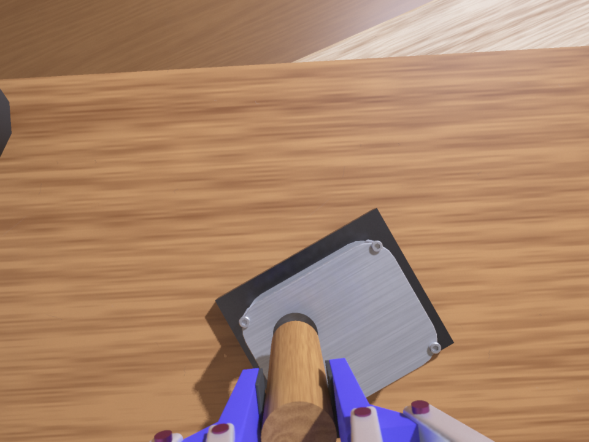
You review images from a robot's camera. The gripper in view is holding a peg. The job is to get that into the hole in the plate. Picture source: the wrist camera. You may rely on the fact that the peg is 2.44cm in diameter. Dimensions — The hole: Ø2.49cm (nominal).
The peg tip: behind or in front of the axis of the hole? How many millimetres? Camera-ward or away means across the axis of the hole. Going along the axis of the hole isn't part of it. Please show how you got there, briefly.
Tip at (295, 344), hole at (295, 335)
Gap along the axis ≈ 15.8 mm
Pushed straight in, it lands at (295, 335)
Its miss has a component of 0.1 px toward the viewer
Scale that way ≈ 1.84 px/mm
Offset = 0.1 / 1.84 = 0.1 mm
Answer: In front, 0.1 mm
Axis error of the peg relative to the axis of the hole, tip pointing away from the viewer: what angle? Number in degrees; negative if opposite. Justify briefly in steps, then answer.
If it were straight, the peg would be seen about 17° from end-on
It's seen about 23° from end-on
Its back end leans 23 - 17 = 6° away from the viewer, so its tip points toward the viewer
Answer: -6
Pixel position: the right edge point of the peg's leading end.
(319, 344)
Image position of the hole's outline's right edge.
(318, 335)
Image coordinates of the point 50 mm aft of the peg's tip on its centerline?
(297, 397)
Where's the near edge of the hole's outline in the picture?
(295, 312)
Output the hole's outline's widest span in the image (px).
46 px
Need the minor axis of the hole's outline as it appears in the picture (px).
45 px
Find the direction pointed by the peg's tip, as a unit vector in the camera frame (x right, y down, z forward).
[-0.01, -0.10, 0.99]
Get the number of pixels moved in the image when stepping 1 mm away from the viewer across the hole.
1.8
